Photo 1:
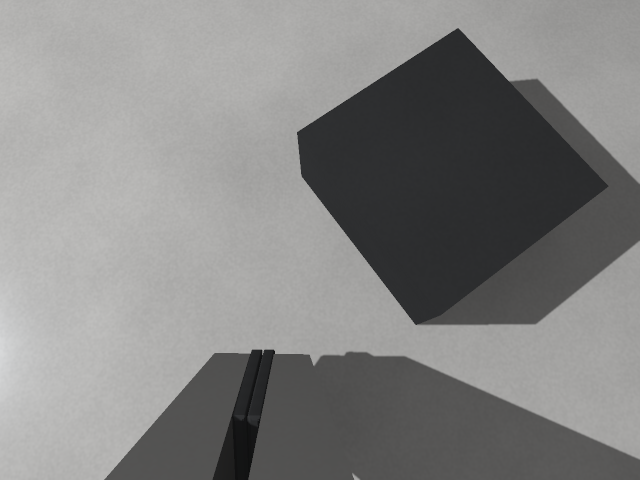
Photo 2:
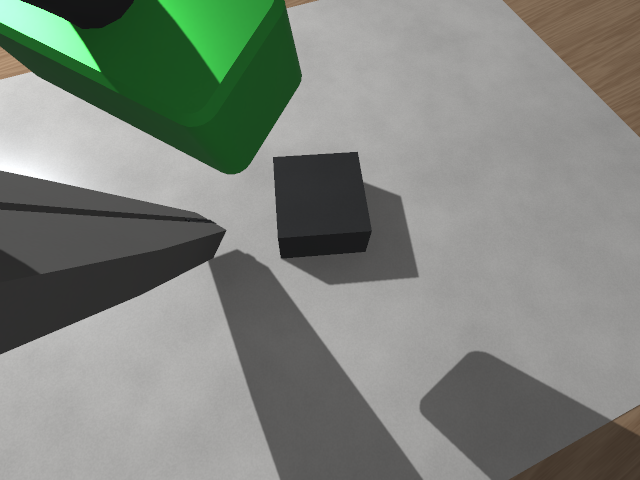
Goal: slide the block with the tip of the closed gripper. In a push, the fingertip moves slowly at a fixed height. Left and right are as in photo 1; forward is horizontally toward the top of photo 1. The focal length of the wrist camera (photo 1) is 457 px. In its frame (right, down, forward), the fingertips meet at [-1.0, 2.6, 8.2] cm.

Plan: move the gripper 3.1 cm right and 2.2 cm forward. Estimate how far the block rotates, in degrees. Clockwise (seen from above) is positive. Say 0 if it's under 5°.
-22
